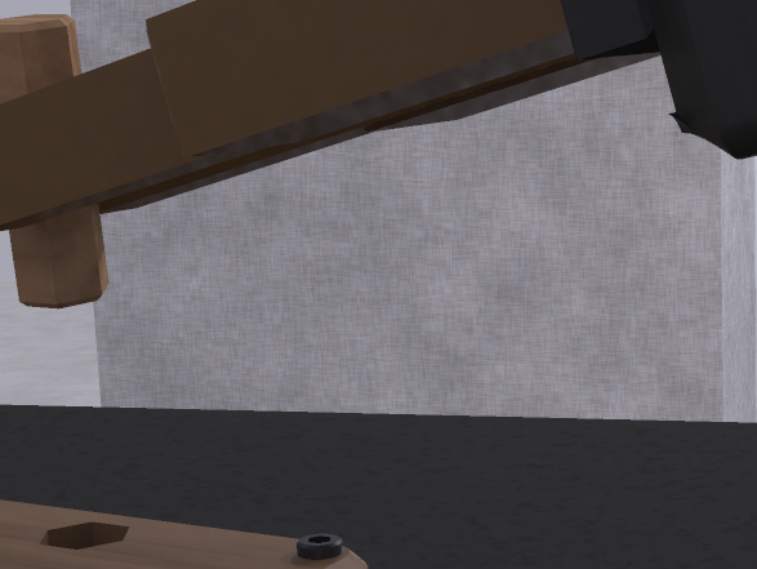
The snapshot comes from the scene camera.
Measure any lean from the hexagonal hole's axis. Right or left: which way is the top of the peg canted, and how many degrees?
Left, 3.1 degrees
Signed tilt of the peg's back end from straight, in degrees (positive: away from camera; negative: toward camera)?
-4.1°
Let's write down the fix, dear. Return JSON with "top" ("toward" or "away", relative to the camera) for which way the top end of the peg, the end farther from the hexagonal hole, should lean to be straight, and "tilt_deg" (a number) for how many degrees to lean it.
{"top": "away", "tilt_deg": 4.1}
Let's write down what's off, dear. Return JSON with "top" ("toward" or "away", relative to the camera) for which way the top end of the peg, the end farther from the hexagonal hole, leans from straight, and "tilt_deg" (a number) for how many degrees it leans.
{"top": "toward", "tilt_deg": 4.1}
